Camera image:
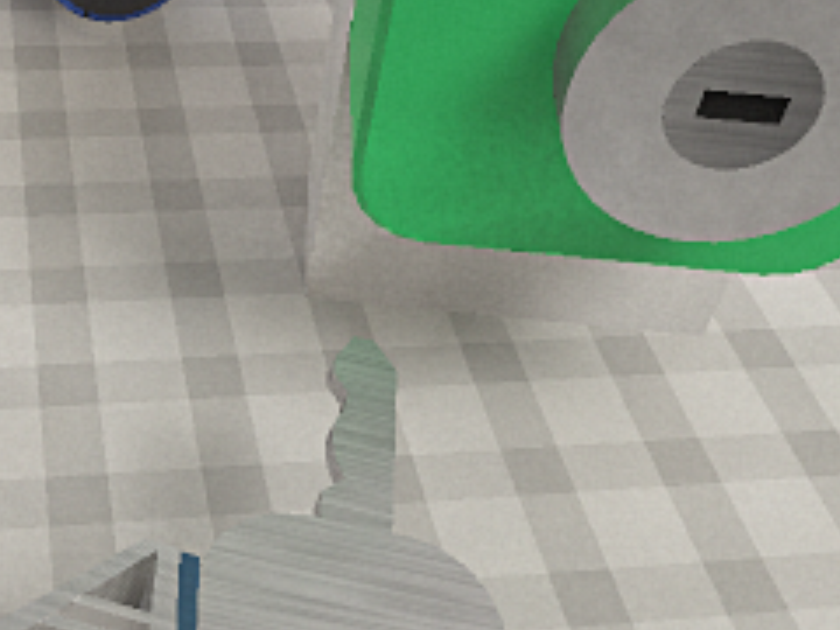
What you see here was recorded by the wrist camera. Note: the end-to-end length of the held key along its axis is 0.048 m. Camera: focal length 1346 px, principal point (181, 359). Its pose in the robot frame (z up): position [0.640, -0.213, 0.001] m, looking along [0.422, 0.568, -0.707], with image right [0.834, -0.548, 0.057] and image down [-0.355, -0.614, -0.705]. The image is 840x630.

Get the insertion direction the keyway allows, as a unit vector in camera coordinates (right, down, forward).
[0.08, -0.70, 0.71]
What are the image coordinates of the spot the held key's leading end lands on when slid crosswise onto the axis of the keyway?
(749, 125)
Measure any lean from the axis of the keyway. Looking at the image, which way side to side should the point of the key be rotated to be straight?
Left
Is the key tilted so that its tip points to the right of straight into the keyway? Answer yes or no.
yes
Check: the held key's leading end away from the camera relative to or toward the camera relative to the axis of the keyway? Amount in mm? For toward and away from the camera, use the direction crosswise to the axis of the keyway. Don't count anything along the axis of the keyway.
17.5 mm away
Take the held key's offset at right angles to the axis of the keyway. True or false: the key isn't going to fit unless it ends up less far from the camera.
True
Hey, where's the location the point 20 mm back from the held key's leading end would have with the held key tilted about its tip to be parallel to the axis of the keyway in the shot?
(363, 506)
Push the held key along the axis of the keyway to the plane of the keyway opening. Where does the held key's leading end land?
(360, 326)
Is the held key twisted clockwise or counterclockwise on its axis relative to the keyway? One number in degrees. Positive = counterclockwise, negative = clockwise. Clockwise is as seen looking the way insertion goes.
-9.6
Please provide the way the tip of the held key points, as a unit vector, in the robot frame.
[0.63, 0.76, 0.14]
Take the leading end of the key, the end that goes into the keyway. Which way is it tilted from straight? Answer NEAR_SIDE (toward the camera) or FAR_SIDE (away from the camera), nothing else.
NEAR_SIDE
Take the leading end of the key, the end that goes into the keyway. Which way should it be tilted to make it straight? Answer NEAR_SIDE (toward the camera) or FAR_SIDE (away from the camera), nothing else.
FAR_SIDE
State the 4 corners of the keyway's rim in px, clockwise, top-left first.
(704, 89), (791, 97), (779, 125), (694, 116)
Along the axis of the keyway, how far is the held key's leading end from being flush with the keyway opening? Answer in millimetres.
2.6 mm
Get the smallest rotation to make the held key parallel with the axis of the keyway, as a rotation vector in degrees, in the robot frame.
[-6, 5, 2]
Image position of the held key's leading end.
(360, 345)
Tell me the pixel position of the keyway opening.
(742, 107)
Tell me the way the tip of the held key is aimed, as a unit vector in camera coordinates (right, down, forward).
[0.12, -0.79, 0.60]
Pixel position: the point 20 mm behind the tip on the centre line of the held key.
(352, 524)
